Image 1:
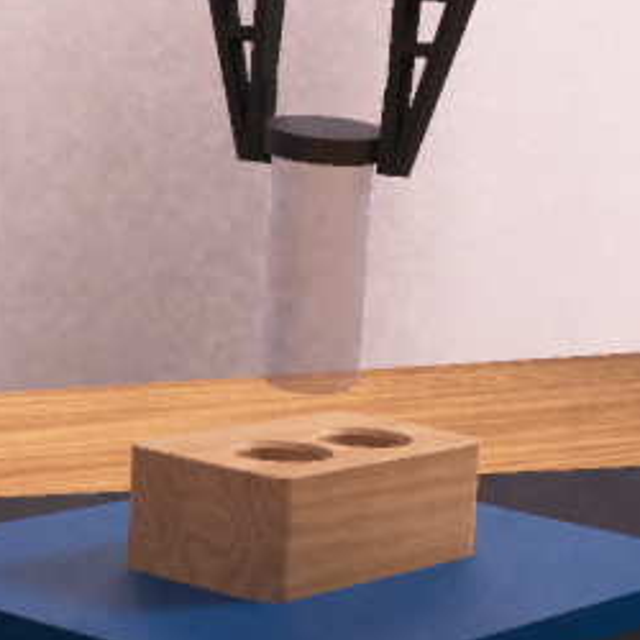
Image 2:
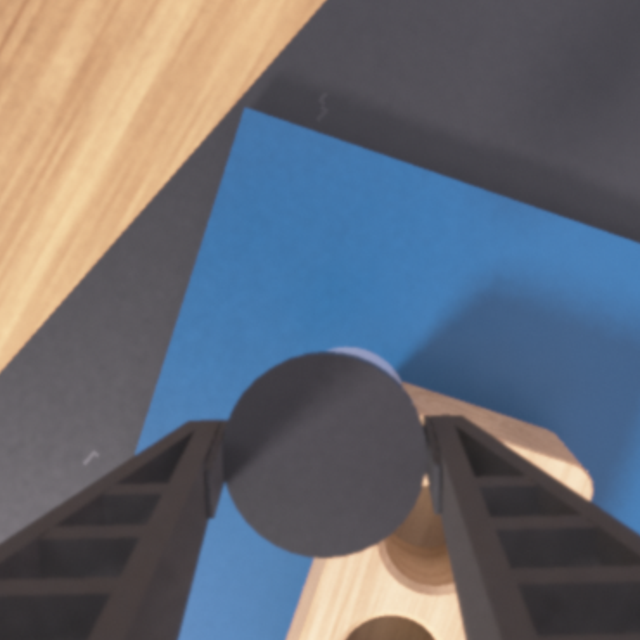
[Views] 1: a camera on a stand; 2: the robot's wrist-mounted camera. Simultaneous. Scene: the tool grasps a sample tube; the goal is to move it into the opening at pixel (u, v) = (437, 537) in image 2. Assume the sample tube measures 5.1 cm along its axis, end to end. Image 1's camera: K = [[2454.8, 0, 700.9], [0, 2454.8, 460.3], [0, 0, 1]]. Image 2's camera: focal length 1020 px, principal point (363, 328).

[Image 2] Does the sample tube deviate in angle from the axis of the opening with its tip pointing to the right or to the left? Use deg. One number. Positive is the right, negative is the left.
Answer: +2
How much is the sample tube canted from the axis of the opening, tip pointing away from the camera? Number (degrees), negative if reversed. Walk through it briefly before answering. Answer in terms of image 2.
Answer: Tip at (347, 406)
50 mm back along its center line: (324, 455)
If it were straight, that would be at (348, 500)
The difference has a component of 48.2 px nearer to the camera
At about 8.46 px/mm, that's 48.2 / 8.46 = 5.7 mm
Its tail end leans asin(5.7 / 50) = 7° that way, so its tip points further from the camera
=> +7
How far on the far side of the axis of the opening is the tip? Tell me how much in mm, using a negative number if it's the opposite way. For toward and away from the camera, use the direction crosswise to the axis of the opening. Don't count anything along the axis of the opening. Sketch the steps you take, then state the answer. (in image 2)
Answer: Image 2: tip at (347, 406), opening at (437, 537)
Image 1: tip at (308, 381), opening at (280, 451)
Let g be the gap along the axis, d the offset away from image 2's camera, and s the offset to the right in image 2
s ≈ -11.5 mm
In image 2 it looks -23.9 mm out along the axis: 0.35 g + 0.93 d + 0.08 s = -23.9
In image 1 it looks 14.2 mm out along the axis: 0.98 g + 0.19 d + 0.04 s = 14.2
Solving: g = 21.3 mm, d = -32.7 mm
=> -32.7
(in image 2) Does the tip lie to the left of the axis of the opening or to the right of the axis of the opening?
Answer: left
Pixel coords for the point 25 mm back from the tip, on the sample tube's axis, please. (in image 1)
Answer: (316, 258)
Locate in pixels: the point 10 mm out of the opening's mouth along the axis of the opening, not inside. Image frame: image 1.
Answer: (282, 405)
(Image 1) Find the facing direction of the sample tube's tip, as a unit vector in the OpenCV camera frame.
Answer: [-0.11, 0.95, 0.30]
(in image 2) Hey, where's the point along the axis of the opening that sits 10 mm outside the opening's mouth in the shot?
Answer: (442, 557)
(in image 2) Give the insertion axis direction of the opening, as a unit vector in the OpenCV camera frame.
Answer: [-0.02, -0.14, 0.99]
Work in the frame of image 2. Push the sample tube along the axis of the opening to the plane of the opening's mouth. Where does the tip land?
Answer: (346, 381)
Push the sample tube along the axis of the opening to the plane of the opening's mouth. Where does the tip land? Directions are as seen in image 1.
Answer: (302, 485)
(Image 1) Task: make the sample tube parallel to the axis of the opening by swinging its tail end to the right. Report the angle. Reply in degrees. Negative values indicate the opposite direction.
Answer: -1
